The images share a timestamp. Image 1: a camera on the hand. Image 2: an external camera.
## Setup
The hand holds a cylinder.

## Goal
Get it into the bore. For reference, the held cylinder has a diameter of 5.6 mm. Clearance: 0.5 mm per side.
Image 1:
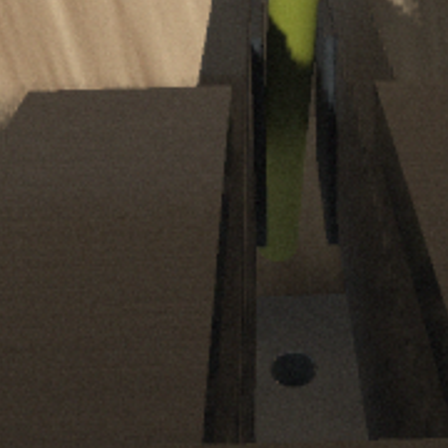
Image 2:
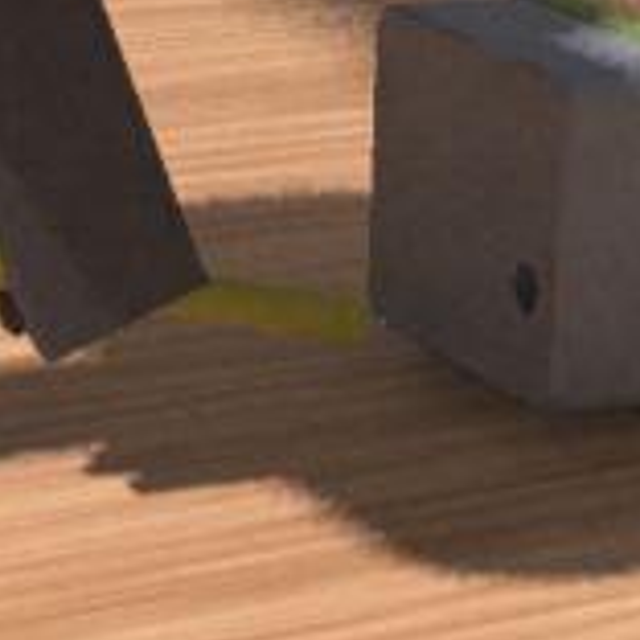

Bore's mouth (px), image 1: [293, 368]
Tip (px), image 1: [277, 244]
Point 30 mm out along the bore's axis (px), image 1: [291, 225]
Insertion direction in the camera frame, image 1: [0.02, 0.77, 0.63]
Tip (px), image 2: [357, 321]
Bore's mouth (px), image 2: [524, 288]
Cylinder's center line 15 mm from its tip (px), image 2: [249, 304]
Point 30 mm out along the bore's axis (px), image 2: [313, 308]
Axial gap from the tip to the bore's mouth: 25 mm
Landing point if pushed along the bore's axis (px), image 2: [531, 304]
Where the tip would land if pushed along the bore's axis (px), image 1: [280, 360]
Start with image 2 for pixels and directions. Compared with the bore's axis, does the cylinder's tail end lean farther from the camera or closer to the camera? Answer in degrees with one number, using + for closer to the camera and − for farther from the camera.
+1
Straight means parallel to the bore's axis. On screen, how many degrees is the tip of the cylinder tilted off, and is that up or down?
13°, down
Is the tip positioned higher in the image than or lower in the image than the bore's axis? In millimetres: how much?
2 mm lower
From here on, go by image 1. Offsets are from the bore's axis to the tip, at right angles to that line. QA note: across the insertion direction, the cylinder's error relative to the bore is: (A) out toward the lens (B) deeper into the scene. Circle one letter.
B
